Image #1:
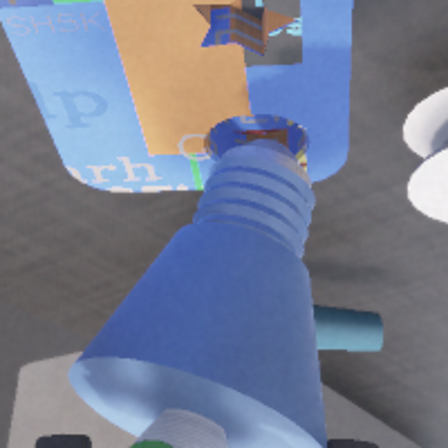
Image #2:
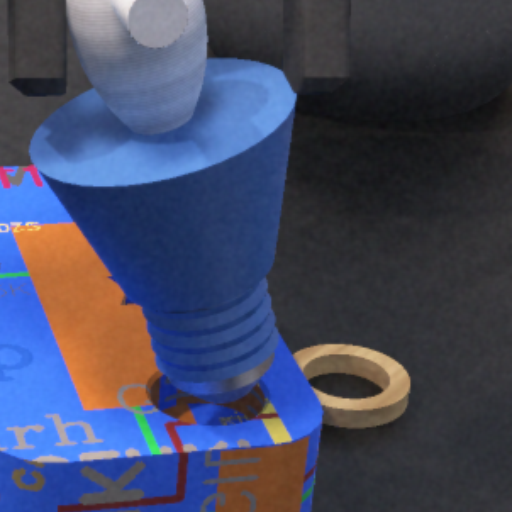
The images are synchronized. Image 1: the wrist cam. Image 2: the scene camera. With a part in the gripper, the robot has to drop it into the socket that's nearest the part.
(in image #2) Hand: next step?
Swing the part's back end 16° right and 2° away from the camera, pivoting on its leading end. Move the part 3 mm left. Then guide it straight in.
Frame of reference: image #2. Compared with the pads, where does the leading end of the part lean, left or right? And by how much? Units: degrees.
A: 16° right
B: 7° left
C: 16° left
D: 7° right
A
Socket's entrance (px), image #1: [256, 143]
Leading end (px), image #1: [271, 153]
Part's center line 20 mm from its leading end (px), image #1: [243, 251]
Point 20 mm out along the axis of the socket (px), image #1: [260, 247]
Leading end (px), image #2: [226, 388]
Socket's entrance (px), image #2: [207, 392]
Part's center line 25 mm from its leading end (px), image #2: [193, 251]
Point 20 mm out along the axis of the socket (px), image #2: [217, 281]
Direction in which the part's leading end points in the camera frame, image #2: [0.24, 0.82, 0.51]
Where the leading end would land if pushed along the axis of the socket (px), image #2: [226, 395]
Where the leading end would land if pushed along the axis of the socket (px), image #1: [270, 146]
